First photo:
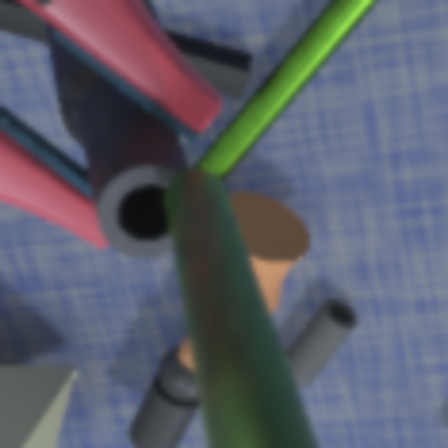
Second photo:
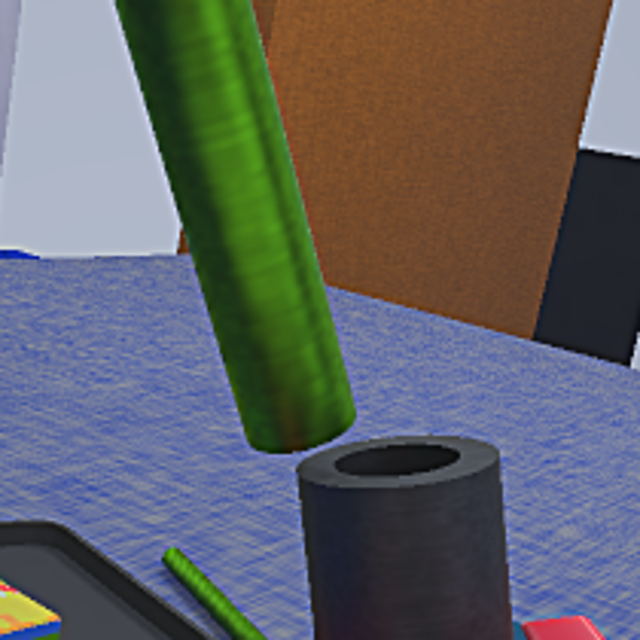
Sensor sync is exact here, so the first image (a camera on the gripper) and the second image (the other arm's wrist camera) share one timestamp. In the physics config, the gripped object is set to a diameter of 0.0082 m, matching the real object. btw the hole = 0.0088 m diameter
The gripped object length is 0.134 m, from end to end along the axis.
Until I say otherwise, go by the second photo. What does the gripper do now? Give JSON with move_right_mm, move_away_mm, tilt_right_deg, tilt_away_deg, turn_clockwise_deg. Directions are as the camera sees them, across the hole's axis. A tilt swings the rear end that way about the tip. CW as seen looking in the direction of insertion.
{"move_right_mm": 6.4, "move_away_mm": -2.0, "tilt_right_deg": 8, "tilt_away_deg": 15, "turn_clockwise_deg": 0}
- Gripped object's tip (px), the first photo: (195, 198)
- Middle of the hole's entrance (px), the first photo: (148, 213)
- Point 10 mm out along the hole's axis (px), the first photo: (157, 248)
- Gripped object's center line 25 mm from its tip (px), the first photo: (206, 240)
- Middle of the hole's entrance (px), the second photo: (396, 459)
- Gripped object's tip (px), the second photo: (301, 424)
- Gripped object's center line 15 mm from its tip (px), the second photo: (247, 232)
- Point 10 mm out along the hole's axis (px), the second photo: (383, 319)
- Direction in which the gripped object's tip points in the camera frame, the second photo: [0.29, 0.86, 0.42]
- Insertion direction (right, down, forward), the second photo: [0.13, 0.97, 0.21]
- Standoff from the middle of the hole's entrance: 2.8 mm
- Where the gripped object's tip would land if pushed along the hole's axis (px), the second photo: (305, 461)
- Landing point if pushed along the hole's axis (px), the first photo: (192, 189)
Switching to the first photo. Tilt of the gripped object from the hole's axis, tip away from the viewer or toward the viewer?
Away
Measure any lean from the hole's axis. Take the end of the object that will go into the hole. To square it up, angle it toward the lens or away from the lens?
Toward the lens
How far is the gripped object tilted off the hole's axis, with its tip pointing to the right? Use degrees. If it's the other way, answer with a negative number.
1
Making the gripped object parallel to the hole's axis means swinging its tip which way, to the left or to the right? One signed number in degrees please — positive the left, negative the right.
1
